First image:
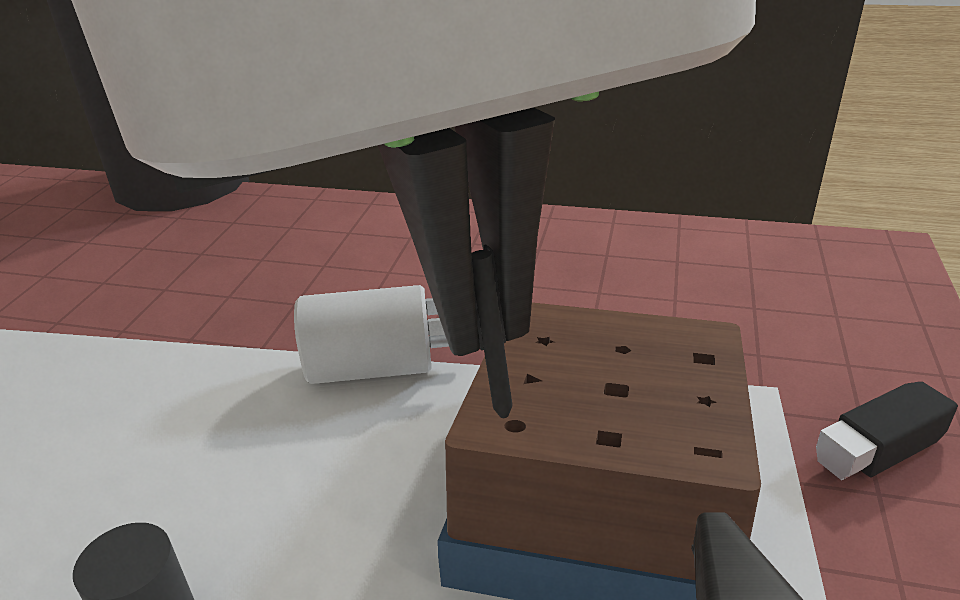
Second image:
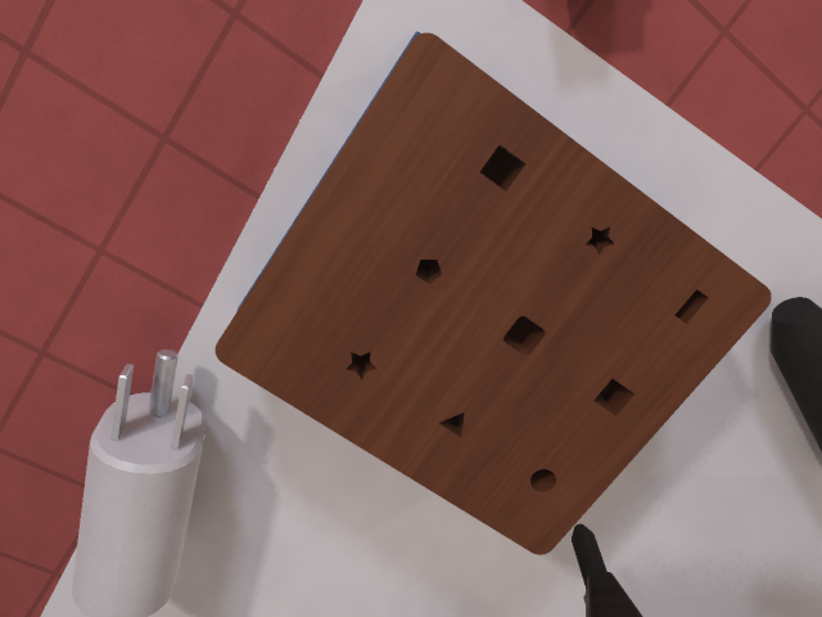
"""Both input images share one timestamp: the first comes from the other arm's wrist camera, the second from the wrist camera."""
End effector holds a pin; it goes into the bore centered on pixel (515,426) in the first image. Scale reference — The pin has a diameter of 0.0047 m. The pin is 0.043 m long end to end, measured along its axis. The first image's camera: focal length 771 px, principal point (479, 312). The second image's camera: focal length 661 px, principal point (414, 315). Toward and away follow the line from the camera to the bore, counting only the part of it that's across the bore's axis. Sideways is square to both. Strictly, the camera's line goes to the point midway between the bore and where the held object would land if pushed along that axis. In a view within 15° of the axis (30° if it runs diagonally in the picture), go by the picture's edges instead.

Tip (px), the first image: (504, 415)
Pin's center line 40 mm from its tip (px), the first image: (481, 265)
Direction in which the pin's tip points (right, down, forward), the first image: [0.13, 0.86, 0.49]
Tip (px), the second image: (579, 528)
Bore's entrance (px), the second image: (543, 480)
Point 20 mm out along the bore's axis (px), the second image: (563, 538)
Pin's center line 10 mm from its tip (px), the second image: (592, 566)
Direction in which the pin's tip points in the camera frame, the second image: [-0.01, -0.43, 0.90]
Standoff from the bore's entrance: 8 mm
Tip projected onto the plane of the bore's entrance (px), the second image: (570, 504)
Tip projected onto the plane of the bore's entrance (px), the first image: (503, 444)
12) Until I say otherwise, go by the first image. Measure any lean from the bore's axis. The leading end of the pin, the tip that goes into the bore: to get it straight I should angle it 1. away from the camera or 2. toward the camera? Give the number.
2
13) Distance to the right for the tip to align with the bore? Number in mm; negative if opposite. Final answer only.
3
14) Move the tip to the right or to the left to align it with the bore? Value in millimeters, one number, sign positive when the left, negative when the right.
-3
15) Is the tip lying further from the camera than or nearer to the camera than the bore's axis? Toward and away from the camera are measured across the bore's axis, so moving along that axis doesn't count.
Nearer
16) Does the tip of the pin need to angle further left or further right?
Further left
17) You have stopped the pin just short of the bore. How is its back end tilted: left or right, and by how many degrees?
Left, 8°
